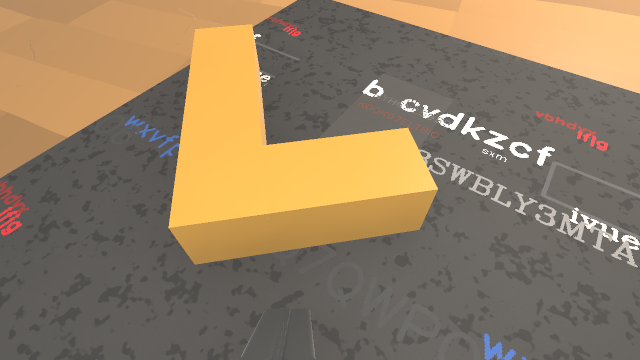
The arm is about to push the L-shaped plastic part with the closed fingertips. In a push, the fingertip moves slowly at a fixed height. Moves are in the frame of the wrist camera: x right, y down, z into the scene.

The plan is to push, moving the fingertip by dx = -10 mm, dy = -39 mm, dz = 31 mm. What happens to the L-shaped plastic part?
It slides along with almost no turn.
